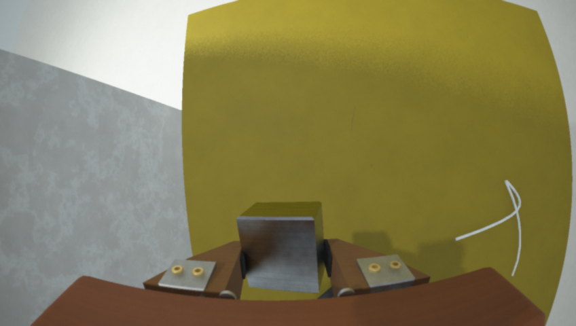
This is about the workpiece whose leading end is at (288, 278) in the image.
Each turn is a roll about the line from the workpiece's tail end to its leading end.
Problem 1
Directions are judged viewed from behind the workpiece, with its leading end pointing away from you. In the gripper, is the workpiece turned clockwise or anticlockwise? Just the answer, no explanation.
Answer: Clockwise
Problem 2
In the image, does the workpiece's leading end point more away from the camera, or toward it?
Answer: Away
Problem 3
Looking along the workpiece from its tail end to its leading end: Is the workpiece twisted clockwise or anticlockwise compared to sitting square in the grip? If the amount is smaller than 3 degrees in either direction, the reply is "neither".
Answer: Clockwise
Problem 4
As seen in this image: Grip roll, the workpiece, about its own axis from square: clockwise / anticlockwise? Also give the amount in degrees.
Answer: Clockwise, 16 degrees
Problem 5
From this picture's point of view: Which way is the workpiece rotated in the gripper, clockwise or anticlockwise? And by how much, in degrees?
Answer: Clockwise, 16 degrees
